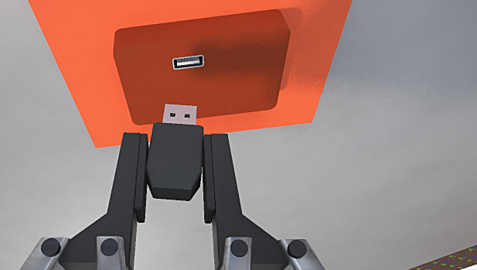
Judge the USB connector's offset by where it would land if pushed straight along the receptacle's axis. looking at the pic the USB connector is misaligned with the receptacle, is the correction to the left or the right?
to the right
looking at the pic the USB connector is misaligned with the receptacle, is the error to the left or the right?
to the left
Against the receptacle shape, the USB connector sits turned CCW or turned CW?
CW
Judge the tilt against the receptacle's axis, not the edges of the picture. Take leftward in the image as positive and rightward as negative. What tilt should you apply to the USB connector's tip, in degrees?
9.0°
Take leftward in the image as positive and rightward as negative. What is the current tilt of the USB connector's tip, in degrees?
-9.0°
